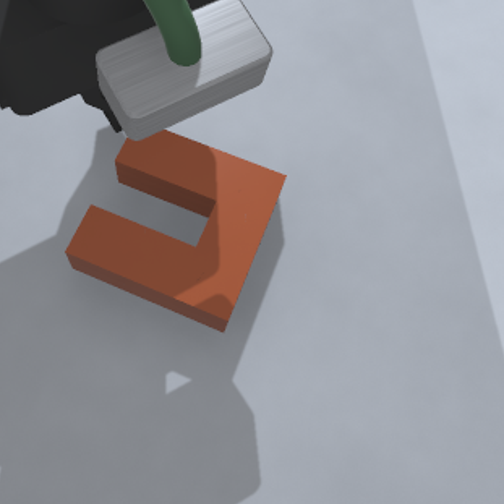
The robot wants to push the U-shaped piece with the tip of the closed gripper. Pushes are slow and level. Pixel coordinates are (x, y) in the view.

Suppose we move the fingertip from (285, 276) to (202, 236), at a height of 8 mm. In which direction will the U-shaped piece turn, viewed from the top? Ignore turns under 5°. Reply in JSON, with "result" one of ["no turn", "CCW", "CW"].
{"result": "no turn"}
